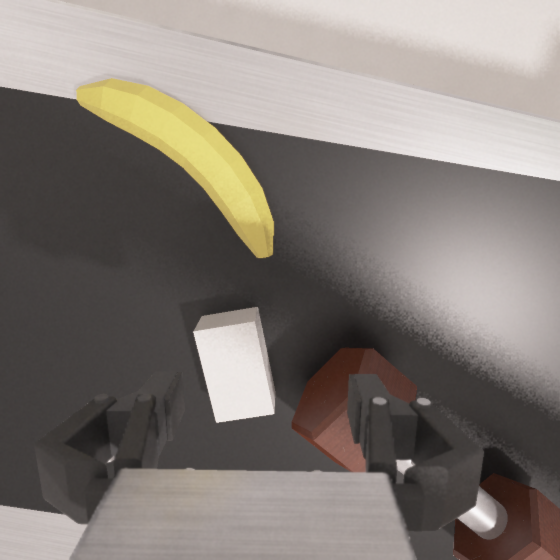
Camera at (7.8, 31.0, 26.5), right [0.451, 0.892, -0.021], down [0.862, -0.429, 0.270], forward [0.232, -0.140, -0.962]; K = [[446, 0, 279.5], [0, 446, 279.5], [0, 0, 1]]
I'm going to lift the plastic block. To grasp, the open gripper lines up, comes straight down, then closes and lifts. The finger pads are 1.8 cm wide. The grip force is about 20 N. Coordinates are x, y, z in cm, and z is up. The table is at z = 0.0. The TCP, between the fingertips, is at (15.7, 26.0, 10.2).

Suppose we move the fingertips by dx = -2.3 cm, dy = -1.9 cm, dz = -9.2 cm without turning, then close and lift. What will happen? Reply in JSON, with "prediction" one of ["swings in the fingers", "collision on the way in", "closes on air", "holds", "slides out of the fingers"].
{"prediction": "closes on air"}

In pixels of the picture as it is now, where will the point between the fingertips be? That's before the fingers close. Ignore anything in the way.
(228, 295)

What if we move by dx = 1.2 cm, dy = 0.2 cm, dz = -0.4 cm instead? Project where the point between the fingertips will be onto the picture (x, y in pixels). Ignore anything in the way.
(282, 408)

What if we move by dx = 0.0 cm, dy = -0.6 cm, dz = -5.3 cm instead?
(260, 345)
